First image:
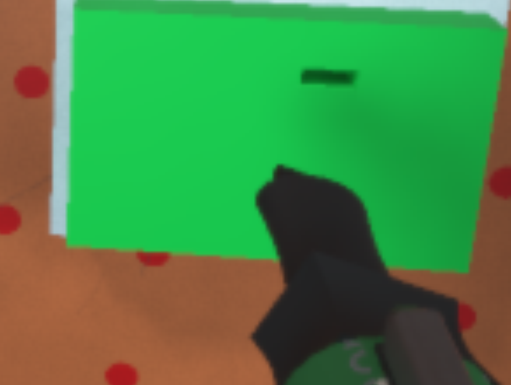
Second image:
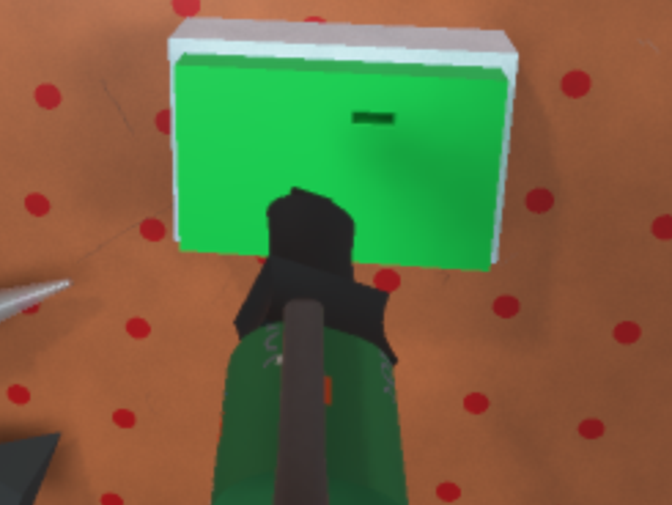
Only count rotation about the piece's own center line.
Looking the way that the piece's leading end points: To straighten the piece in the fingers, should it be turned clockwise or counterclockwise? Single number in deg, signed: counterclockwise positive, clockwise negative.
22
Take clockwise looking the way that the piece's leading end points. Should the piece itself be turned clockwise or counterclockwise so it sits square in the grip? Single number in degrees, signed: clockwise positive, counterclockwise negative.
-22
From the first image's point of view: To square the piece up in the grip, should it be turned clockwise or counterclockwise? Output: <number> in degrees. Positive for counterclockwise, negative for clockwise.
22
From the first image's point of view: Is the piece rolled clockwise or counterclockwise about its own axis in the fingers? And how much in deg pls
22 degrees clockwise
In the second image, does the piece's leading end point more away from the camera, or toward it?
away
